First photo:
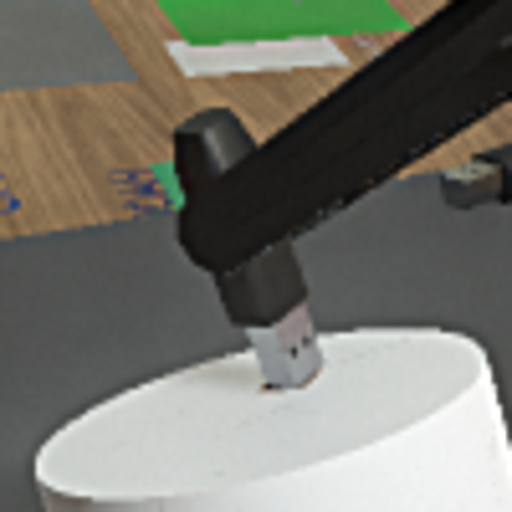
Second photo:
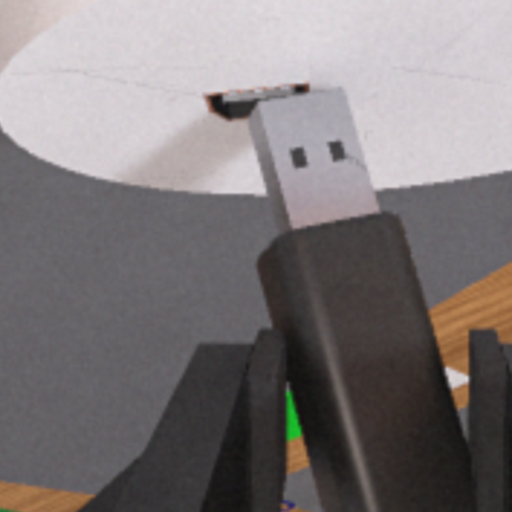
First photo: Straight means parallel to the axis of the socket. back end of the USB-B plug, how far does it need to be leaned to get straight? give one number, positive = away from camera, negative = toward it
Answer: +7.8°
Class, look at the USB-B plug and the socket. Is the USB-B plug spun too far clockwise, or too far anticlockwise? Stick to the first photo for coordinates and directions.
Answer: clockwise
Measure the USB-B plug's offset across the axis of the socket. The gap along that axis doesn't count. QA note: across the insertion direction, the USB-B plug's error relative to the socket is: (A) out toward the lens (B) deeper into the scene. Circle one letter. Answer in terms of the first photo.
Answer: A
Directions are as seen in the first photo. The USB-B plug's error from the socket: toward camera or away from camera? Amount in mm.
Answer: Toward camera, 3.5 mm.
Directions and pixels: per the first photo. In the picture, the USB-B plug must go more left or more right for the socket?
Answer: More left
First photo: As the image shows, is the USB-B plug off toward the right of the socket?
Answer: Yes
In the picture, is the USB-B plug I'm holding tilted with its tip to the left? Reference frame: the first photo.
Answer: No
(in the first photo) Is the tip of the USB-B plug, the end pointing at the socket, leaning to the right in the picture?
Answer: Yes
